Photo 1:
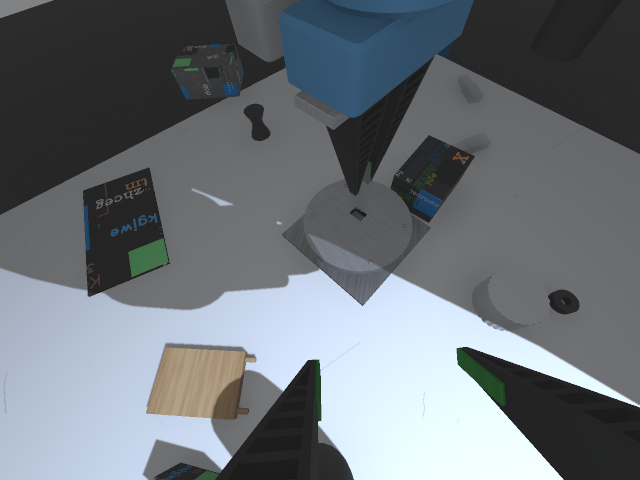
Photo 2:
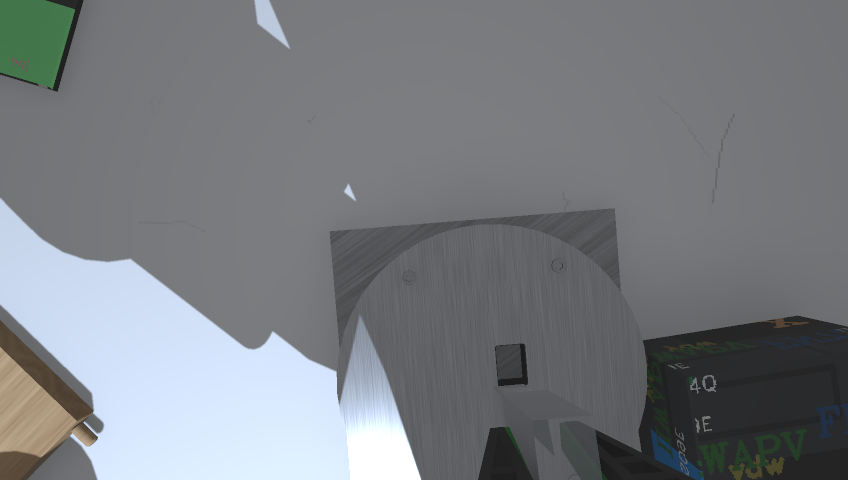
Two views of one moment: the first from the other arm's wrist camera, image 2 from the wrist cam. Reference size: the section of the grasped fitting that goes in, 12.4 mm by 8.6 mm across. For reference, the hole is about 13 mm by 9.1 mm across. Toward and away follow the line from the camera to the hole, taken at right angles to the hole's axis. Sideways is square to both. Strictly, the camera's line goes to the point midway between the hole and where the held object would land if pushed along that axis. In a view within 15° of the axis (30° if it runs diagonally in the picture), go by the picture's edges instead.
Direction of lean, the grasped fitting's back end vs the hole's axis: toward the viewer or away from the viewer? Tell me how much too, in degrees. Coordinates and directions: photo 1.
away, 7°

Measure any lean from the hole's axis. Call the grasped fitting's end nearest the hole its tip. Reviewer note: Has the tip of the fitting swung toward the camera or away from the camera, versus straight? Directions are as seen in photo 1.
The tip has swung 7° toward the camera.

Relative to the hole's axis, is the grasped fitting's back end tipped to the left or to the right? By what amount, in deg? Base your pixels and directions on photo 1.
left, 9°

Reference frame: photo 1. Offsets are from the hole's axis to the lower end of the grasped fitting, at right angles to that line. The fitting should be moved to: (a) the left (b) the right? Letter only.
a

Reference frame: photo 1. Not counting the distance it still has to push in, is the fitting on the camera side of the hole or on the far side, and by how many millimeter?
On the camera side, 6.8 mm.

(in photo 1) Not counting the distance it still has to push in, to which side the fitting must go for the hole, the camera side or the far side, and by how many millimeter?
To the far side, 6.8 mm.

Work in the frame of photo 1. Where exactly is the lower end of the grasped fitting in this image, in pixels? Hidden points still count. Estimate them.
[360, 206]

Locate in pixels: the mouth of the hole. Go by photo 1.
[358, 213]

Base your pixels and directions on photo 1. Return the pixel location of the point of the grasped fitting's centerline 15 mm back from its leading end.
[359, 193]

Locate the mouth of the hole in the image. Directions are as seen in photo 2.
[511, 365]

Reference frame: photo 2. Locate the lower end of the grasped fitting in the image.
[510, 408]

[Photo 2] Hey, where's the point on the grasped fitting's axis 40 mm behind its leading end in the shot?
[558, 455]

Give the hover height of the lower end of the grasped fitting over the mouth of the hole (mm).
22.1 mm

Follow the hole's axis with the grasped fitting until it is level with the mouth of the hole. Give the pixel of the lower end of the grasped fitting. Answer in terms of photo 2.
[496, 380]

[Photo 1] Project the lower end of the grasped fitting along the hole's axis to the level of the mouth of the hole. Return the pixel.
[358, 220]
